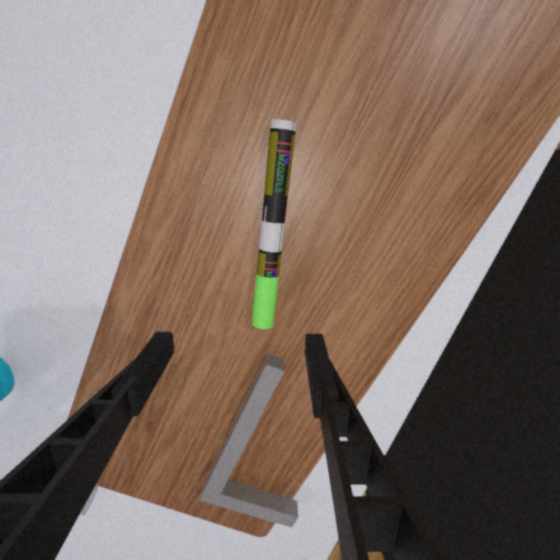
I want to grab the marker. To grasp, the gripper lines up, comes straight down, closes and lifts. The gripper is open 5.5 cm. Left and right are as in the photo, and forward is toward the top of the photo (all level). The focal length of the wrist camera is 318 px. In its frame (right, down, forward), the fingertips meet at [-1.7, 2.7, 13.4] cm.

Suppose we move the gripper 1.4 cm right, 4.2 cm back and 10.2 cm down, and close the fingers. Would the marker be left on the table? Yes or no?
No

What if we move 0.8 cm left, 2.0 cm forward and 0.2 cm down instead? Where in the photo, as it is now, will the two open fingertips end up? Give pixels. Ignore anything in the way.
[150, 295] and [285, 297]

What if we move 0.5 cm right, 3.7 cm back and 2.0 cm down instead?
[203, 385] and [309, 386]
